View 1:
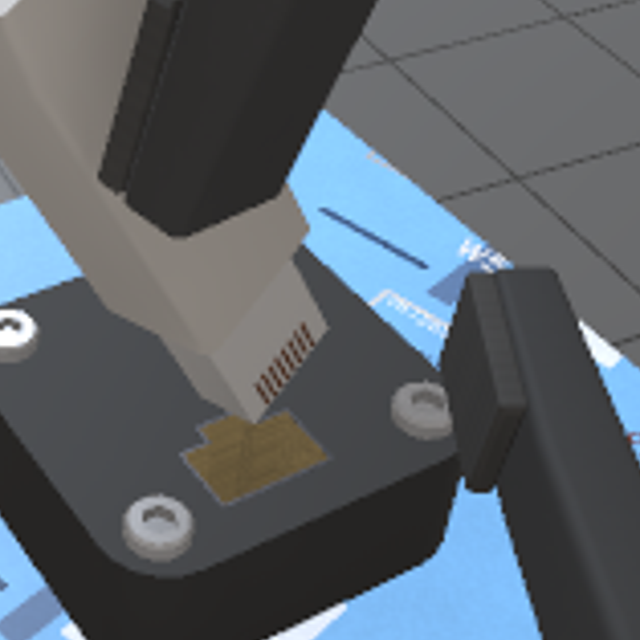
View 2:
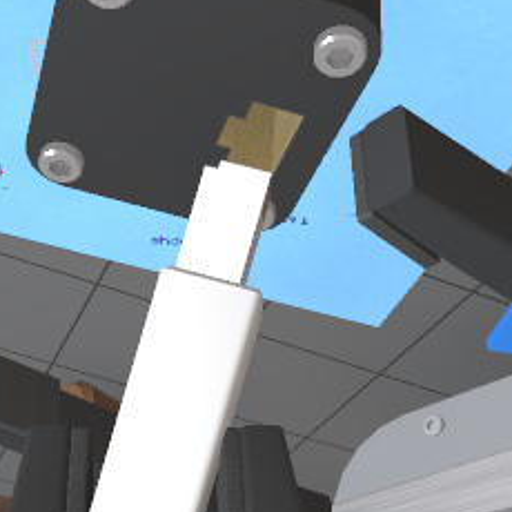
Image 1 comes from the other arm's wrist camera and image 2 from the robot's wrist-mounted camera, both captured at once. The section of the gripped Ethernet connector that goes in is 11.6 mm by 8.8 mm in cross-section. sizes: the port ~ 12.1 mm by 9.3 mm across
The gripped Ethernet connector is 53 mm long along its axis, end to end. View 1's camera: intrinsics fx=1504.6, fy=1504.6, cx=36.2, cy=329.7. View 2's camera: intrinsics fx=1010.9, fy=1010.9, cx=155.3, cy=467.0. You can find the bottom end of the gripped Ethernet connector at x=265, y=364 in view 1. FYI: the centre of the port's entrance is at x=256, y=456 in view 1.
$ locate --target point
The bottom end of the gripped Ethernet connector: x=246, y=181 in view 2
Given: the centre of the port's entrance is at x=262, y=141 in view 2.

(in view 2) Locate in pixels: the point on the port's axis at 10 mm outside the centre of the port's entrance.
x=259, y=196

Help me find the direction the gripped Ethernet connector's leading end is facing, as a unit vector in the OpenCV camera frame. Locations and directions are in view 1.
[0.43, 0.56, 0.71]

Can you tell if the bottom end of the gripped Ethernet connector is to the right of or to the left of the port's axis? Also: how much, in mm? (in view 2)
1.8 mm left

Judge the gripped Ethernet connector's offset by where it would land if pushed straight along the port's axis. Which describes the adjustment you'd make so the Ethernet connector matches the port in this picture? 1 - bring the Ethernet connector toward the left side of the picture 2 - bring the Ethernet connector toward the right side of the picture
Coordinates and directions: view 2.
2

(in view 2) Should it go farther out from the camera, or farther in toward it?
Farther out from the camera, 2.2 mm.

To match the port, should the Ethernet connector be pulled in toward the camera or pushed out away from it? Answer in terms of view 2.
Pushed out

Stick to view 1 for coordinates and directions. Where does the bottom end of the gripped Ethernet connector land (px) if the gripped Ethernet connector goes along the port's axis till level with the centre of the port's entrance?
x=255, y=435

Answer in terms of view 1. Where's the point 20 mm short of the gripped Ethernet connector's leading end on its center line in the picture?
x=187, y=235

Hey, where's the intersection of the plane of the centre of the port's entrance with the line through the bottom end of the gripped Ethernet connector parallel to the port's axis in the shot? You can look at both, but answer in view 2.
x=250, y=128

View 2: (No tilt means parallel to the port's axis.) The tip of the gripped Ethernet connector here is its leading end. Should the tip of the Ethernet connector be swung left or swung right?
It should be swung left.

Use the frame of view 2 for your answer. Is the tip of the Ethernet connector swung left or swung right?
It's swung right.

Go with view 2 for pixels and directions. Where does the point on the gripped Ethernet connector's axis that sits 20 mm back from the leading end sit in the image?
x=204, y=326

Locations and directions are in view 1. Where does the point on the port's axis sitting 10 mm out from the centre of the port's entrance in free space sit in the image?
x=266, y=382

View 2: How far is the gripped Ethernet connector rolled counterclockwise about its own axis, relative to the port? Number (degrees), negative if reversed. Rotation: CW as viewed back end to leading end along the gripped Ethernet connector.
16

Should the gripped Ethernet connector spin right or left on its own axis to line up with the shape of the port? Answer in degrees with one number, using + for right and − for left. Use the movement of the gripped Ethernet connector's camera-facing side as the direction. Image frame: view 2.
16

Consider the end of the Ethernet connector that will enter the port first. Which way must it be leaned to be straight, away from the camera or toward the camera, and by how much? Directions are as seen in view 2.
Away from the camera, 25°

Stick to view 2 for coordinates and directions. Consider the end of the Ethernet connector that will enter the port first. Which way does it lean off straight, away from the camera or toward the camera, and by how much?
Toward the camera, 25°

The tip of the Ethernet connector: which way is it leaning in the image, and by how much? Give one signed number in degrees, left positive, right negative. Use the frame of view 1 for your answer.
-23°

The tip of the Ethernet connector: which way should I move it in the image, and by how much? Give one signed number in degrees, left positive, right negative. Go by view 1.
23°
